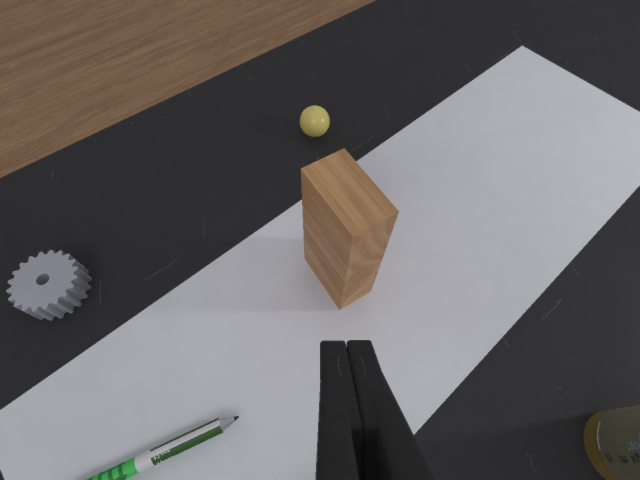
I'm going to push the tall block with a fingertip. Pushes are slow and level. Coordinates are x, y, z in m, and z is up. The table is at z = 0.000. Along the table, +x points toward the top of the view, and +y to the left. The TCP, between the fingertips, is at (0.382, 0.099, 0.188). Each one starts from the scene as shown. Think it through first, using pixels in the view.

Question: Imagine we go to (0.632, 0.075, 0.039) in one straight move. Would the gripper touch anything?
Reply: Path of the gripper's tip: (345, 369) to (350, 128)
Height above the table: 0.188 m to 0.039 m
After 0.118 m, a finger hits the tall block at (351, 220).
Answer: Yes

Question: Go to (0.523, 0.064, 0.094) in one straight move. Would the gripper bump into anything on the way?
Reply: Path of the gripper's tip: (345, 369) to (380, 184)
Height above the table: 0.188 m to 0.094 m
After 0.113 m, a finger hits the tall block at (361, 232).
Answer: Yes.

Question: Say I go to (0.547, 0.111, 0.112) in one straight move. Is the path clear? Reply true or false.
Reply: Path of the gripper's tip: (345, 369) to (311, 140)
Height above the table: 0.188 m to 0.112 m
After 0.143 m, a finger hits the tall block at (316, 179).
Answer: false

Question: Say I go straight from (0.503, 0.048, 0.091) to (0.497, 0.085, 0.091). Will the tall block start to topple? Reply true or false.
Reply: Center of mass: (341, 240)
Path: (404, 212) to (349, 218)
The push is 0.091 m up, and the edge of the base is 0.019 m past the center of mass.
Tipping takes table friction over about 0.2, and most tables have more.
Answer: true

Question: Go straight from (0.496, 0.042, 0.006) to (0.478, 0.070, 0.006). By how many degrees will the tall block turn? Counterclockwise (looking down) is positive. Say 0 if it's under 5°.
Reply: Center of mass: (341, 240)
Path: (392, 273) to (360, 292)
Looking along the push, its line passes 0.026 m left of the center of mass.
Pushing on the left turns it clockwise.
Answer: -27
